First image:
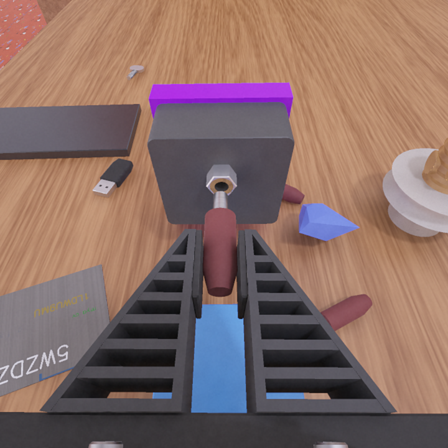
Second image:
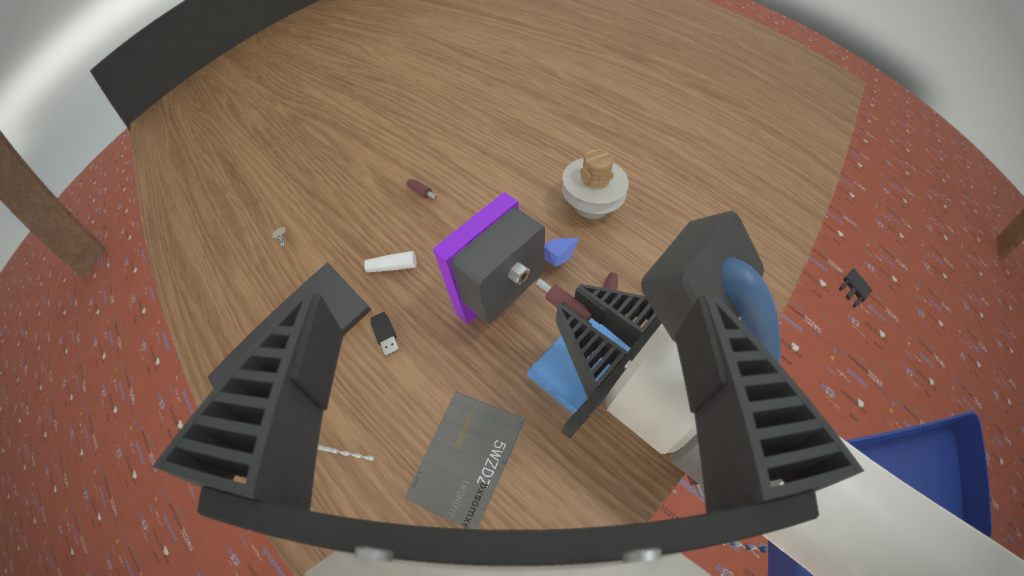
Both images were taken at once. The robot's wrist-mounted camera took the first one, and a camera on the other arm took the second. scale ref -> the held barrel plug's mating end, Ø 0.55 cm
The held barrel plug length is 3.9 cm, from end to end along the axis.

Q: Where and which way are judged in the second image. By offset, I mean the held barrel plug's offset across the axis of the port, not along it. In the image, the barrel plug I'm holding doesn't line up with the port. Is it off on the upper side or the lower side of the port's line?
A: upper

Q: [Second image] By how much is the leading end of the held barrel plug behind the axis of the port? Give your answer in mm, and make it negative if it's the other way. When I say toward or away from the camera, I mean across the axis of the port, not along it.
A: -7.2

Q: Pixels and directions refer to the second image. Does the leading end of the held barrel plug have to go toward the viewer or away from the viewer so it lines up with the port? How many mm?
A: Away, 7.2 mm

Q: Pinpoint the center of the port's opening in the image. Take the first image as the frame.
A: (221, 186)

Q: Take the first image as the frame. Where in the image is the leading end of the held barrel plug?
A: (220, 194)

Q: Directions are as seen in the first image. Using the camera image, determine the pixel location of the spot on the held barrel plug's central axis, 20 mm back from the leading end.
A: (220, 238)

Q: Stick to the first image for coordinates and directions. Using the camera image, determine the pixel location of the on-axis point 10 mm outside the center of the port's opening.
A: (221, 204)

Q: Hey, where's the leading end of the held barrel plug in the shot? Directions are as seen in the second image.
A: (537, 281)

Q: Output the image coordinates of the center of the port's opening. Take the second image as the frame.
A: (523, 276)

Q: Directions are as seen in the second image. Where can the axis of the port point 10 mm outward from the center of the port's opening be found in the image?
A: (535, 286)

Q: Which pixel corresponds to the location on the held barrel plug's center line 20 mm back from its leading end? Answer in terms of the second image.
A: (562, 300)

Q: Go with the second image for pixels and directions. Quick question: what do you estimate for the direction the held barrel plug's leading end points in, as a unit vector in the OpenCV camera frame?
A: [-0.72, -0.57, 0.39]

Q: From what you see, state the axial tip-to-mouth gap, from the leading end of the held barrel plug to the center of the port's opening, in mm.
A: 11.8 mm

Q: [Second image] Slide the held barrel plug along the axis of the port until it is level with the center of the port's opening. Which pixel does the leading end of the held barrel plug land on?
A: (522, 270)

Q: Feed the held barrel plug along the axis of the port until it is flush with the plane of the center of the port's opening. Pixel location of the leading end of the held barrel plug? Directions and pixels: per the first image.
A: (220, 172)

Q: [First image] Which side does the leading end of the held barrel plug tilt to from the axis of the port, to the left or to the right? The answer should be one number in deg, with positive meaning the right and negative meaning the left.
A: 0
